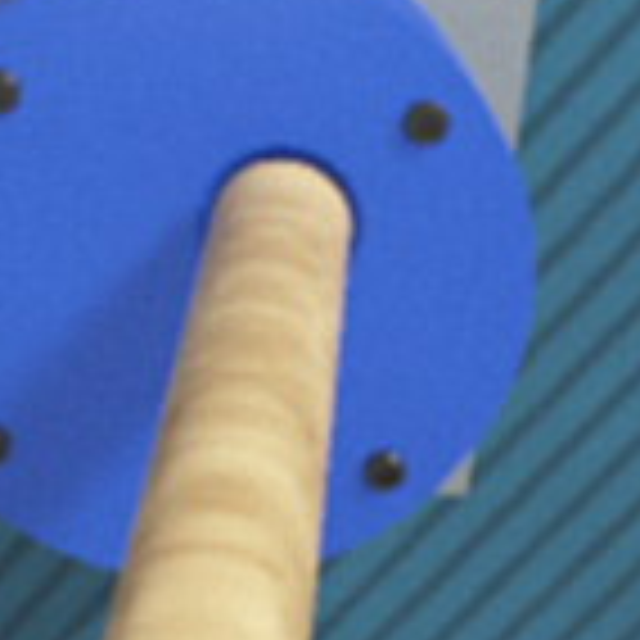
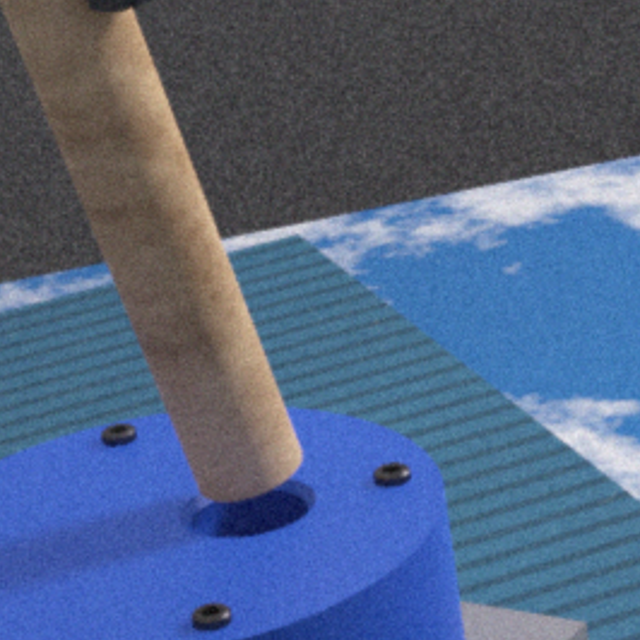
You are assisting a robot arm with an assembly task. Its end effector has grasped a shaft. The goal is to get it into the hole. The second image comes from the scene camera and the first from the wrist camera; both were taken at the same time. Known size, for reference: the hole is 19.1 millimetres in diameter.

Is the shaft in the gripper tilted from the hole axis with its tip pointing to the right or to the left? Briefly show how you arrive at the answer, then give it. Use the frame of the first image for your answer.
Tip at (281, 223)
50 mm back along its center line: (239, 456)
If it were straight, that would be at (297, 391)
The difference has a component of 63.9 px to the left
At about 9.92 px/mm, that's 63.9 / 9.92 = 6.4 mm
Its back end leans asin(6.4 / 50) = 7° that way, so its tip points to the right
Answer: right
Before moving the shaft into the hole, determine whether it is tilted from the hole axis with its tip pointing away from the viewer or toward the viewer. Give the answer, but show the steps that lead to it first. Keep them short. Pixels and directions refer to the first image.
Tip at (281, 223)
50 mm back along its center line: (239, 456)
If it were straight, that would be at (297, 391)
The difference has a component of 64.6 px away from the viewer
At about 8.99 px/mm, that's 64.6 / 8.99 = 7.2 mm
Its back end leans asin(7.2 / 50) = 8° that way, so its tip points toward the viewer
Answer: toward
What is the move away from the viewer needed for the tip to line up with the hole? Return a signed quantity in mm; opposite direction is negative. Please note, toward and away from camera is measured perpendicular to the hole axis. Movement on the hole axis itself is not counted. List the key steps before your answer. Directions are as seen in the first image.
The first image: tip at (281, 223), hole at (279, 226)
The second image: tip at (250, 470), hole at (248, 507)
Let g be the gap along the axis, d the offset away from the first image's camera, and s the offset to the right in the first image
s ≈ 0.3 mm
In the first image it looks -0.3 mm out along the axis: 0.33 g + 0.94 d = -0.3
In the second image it looks 5.7 mm out along the axis: 0.91 g - 0.36 d - 0.2 s = 5.7
Solving: g = 5.4 mm, d = -2.2 mm
Answer: 2.2
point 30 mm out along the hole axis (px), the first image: (287, 313)
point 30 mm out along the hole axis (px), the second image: (218, 335)
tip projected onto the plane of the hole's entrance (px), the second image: (255, 500)
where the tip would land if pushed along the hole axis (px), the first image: (279, 210)
